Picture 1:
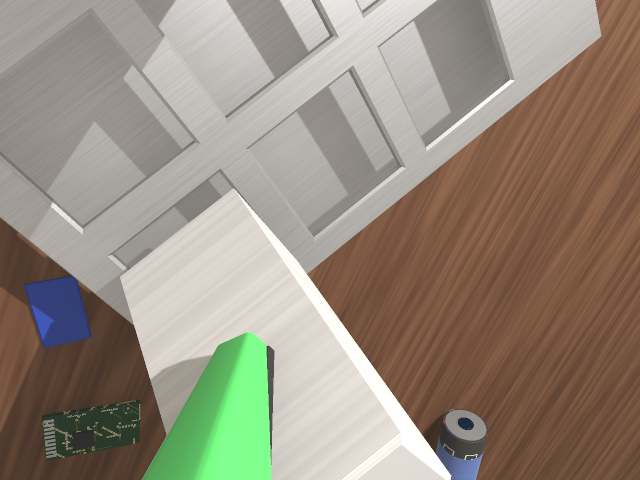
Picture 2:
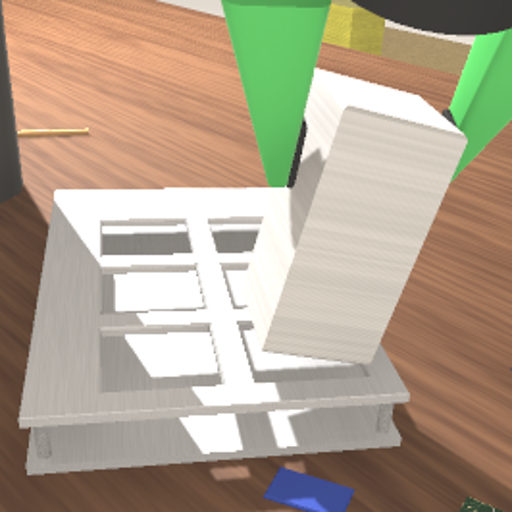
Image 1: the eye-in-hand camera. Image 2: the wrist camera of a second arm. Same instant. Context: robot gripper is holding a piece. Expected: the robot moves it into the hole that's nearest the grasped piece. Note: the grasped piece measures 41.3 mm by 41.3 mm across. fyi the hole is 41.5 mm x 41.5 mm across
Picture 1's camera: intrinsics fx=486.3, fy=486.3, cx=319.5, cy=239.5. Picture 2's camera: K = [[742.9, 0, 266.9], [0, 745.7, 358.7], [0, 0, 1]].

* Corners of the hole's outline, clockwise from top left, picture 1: [112, 256], [219, 172], [289, 258], [197, 332]
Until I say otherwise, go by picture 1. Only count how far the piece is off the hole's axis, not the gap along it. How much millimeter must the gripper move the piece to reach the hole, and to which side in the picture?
1 mm to the left
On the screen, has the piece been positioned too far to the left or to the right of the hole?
It has been positioned too far to the right.
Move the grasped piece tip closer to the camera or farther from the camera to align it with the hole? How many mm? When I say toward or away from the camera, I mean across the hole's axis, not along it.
0 mm
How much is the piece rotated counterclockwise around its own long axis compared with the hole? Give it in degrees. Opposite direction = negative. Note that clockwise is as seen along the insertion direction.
2
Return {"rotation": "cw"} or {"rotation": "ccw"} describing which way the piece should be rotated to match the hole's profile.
{"rotation": "cw"}
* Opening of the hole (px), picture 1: [208, 257]
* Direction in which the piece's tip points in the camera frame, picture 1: [-0.46, -0.57, 0.68]
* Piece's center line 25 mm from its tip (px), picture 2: [324, 269]
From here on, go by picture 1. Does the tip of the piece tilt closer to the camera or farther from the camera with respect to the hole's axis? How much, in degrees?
13 degrees closer
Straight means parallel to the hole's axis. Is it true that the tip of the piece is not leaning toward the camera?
No
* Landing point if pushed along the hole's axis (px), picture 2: [300, 345]
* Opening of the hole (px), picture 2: [301, 347]
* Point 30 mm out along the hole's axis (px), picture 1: [230, 304]
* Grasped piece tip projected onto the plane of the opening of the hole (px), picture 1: [211, 255]
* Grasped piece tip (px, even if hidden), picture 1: [216, 265]
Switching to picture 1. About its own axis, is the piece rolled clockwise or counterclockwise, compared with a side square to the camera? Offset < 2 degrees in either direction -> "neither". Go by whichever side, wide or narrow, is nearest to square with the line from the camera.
Counterclockwise
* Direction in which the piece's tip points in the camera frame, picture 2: [-0.28, 0.81, 0.52]
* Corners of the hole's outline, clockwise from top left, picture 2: [239, 322], [340, 317], [370, 375], [256, 381]
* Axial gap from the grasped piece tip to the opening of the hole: 8 mm
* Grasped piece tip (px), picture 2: [302, 328]
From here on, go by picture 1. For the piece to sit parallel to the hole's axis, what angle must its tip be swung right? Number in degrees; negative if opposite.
1
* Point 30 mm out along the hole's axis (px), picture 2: [308, 275]
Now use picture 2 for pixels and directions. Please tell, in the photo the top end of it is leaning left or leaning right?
right
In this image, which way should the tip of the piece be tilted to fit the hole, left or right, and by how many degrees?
Right, 13 degrees
